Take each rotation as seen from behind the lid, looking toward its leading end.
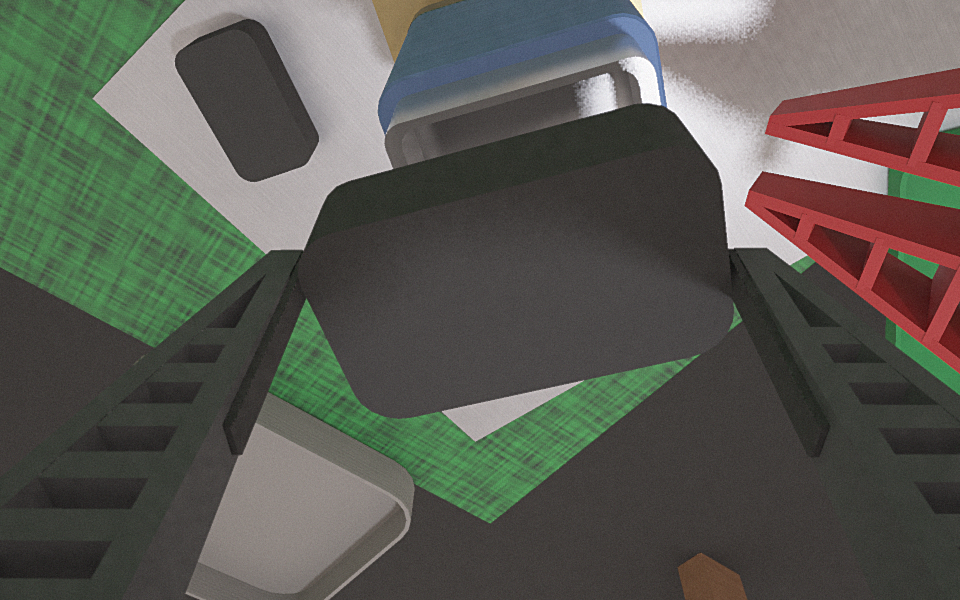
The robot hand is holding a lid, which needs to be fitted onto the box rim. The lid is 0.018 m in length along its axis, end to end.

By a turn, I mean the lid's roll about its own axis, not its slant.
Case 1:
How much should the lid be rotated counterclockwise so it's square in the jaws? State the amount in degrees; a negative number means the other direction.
-14
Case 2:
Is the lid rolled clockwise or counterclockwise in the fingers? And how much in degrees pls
Counterclockwise, 14°
